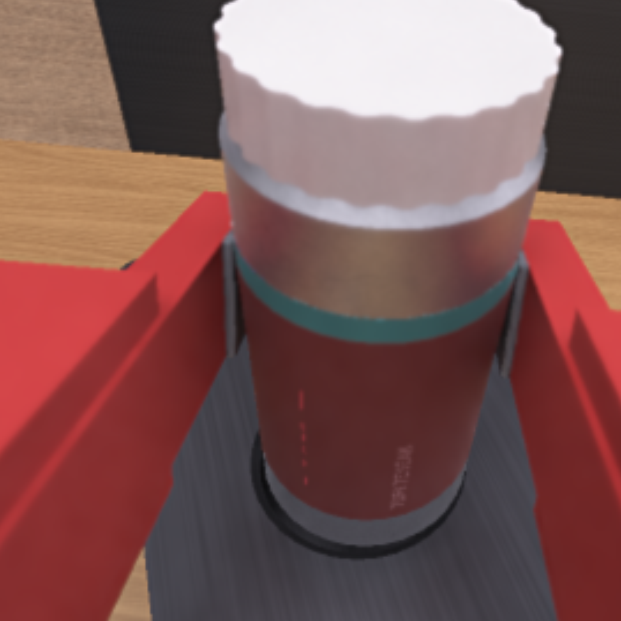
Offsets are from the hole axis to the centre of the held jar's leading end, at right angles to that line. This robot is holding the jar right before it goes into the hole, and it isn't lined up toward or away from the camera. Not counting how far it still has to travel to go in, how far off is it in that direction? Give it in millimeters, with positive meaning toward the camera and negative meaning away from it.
+2.1 mm
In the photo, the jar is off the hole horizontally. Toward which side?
The right side
